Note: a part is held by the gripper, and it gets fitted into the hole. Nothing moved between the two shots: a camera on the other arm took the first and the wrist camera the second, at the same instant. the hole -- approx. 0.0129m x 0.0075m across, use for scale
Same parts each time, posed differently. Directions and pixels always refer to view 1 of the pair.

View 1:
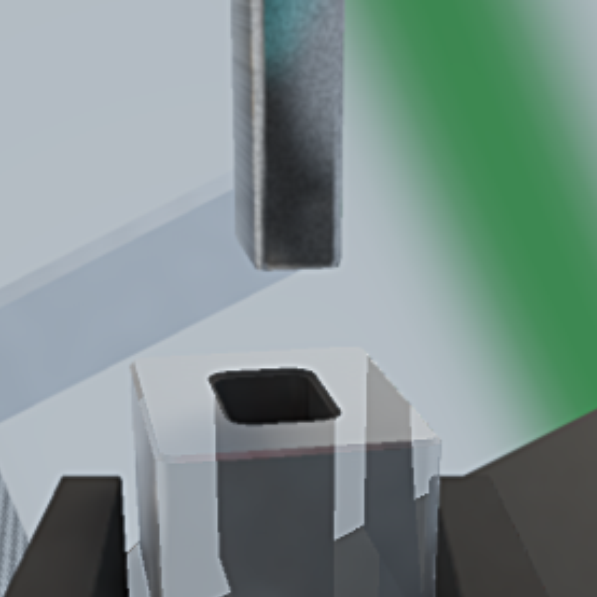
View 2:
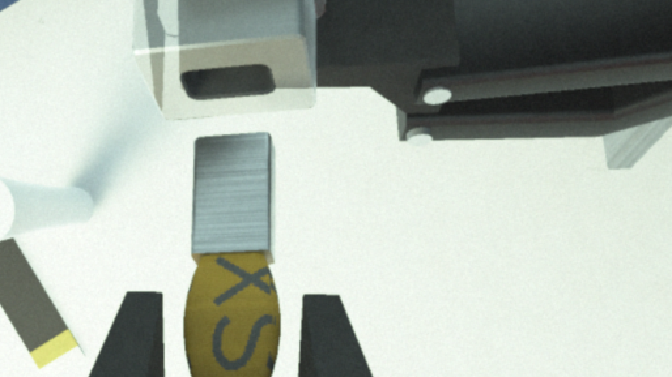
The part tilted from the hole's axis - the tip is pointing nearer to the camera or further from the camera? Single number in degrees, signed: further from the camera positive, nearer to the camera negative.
0
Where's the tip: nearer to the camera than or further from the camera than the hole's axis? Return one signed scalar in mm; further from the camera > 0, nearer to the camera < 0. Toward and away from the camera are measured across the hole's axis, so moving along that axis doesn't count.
-1.2
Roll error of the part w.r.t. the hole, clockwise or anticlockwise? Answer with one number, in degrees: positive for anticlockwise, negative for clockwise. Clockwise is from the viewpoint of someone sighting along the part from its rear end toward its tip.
-1
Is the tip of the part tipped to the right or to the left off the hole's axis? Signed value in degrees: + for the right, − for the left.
0

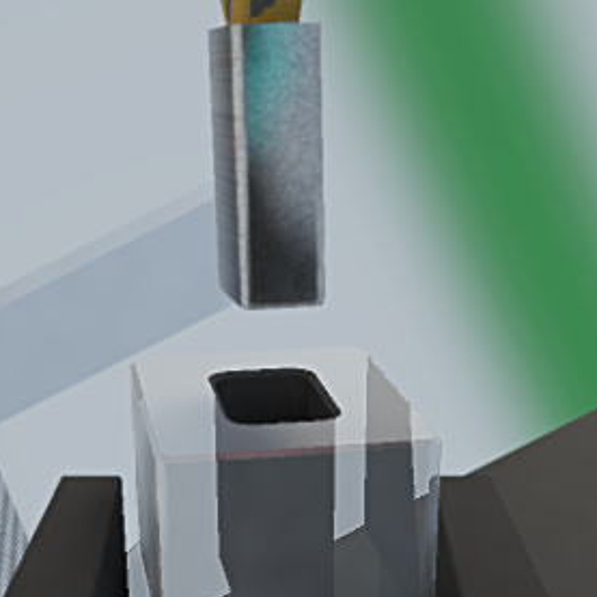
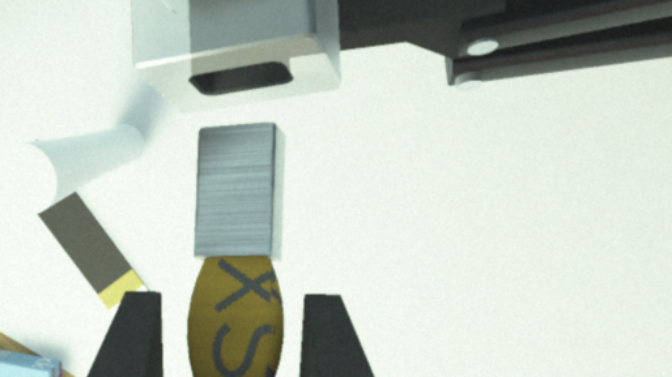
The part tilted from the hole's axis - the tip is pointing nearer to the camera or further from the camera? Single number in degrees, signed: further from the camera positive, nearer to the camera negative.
-5
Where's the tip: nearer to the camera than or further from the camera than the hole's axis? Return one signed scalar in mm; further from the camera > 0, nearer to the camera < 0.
0.2
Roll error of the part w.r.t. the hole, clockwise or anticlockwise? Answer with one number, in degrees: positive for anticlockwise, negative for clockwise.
2
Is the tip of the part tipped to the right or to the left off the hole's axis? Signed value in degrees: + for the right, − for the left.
1

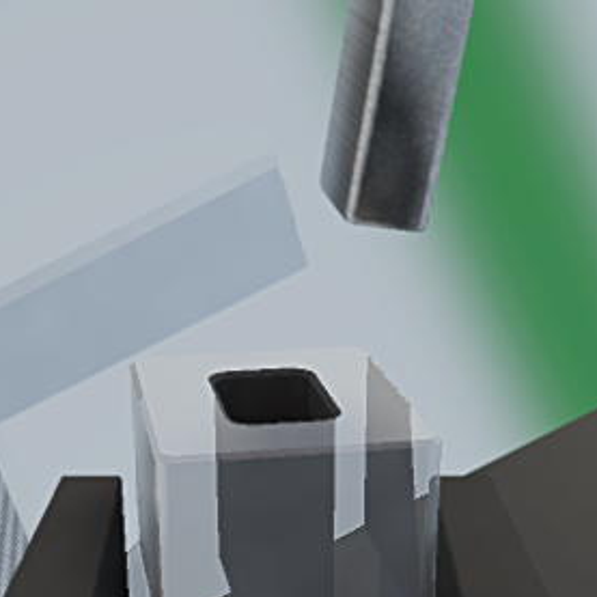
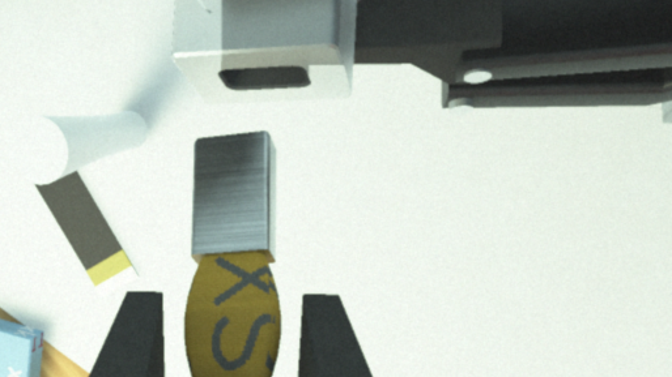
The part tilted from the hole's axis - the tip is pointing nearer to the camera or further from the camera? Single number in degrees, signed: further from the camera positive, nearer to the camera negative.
3
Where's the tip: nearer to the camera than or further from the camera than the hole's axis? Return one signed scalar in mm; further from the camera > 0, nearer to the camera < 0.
3.4
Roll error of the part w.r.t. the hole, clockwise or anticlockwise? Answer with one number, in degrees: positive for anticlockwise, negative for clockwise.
0
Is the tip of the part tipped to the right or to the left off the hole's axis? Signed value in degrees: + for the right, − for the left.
-9

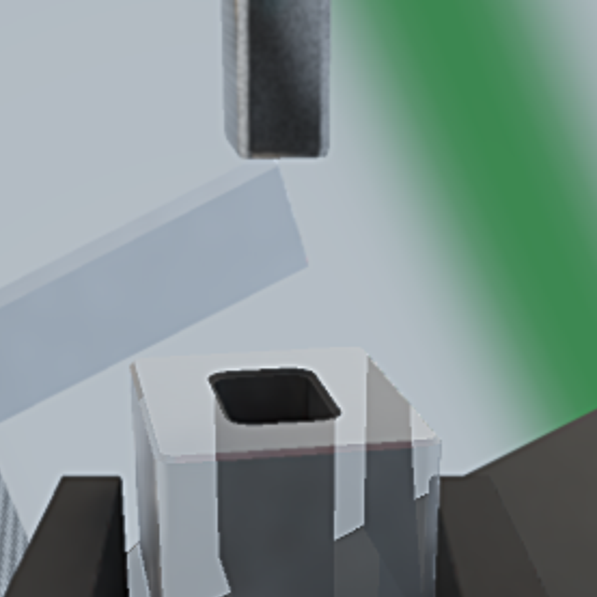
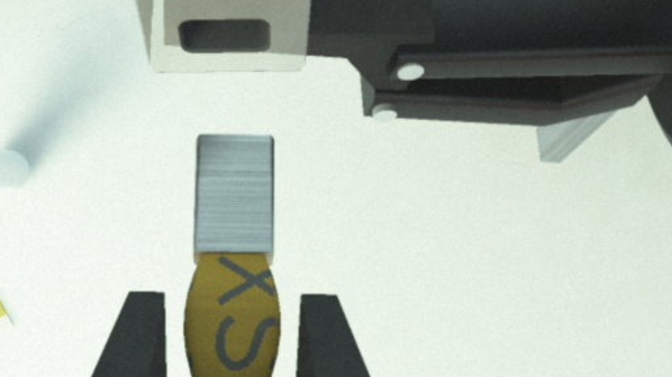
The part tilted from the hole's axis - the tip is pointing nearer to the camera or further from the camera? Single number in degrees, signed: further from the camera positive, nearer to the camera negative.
0
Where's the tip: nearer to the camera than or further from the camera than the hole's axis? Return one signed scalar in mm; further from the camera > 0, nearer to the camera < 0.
-1.8
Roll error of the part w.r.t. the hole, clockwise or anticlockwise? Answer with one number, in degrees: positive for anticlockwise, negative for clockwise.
-2
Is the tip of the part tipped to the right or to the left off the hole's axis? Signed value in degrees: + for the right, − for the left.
0
